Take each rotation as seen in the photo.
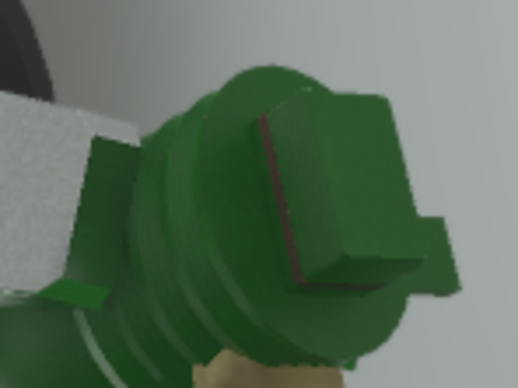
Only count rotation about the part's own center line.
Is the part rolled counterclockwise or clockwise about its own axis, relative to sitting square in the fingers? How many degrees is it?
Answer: 11° counterclockwise
